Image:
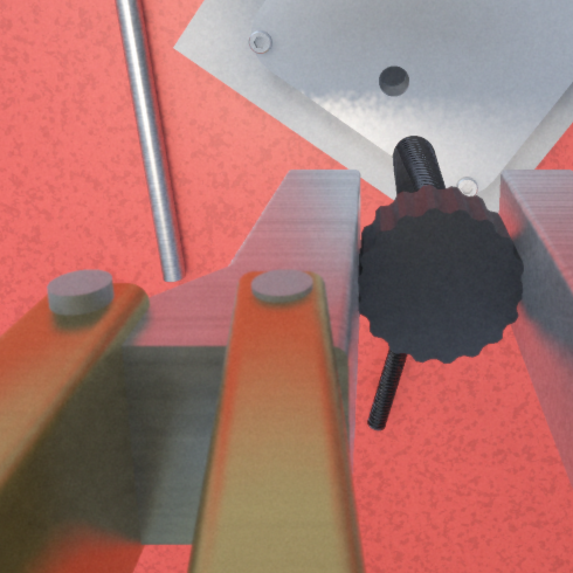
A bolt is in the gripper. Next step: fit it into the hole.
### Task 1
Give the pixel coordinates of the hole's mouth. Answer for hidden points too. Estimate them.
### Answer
(394, 81)
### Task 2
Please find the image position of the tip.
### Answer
(413, 155)
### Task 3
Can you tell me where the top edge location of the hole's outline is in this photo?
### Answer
(394, 65)
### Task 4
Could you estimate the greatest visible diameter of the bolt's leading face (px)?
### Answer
42 px
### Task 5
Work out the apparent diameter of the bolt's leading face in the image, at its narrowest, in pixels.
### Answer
40 px
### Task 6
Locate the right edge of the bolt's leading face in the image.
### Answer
(434, 155)
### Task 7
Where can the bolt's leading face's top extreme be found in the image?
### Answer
(414, 135)
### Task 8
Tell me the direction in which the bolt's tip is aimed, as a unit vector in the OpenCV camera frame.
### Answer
[0.00, -0.26, 0.96]
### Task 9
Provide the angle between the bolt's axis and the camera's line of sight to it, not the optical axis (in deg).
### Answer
17°
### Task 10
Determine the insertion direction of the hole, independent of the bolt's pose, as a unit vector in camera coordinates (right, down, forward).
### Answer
[0.00, -0.25, 0.97]
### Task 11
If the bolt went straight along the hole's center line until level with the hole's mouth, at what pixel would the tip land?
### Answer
(399, 81)
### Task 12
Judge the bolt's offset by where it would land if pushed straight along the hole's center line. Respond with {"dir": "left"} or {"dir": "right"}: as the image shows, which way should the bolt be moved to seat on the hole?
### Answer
{"dir": "left"}
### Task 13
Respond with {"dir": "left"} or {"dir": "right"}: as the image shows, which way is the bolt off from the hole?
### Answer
{"dir": "right"}
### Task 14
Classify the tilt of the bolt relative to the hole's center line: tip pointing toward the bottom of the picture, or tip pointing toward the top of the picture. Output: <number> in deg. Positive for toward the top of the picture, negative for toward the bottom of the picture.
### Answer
1
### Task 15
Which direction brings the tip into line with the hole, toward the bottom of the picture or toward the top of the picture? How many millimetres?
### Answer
Up, 0.1 mm
